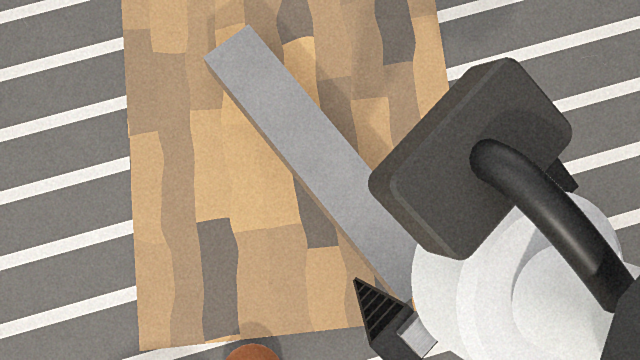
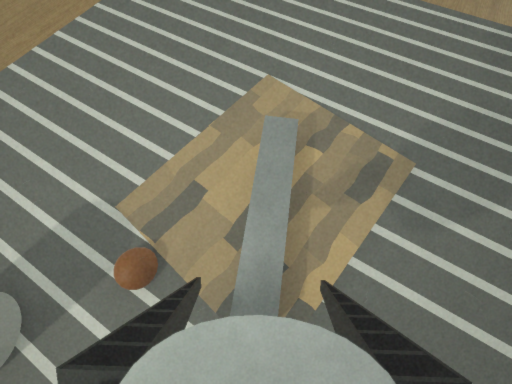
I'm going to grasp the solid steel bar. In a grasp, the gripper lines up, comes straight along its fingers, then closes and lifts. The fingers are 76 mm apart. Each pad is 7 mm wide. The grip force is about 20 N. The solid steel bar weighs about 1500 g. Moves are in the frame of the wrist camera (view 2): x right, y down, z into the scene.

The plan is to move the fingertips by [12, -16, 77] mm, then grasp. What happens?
It swings in the fingers, since they grip too far from its center of mass.

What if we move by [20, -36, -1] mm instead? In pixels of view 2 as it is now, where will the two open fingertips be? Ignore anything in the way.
[232, 226] and [352, 229]

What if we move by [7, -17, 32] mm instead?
[220, 244] and [317, 246]
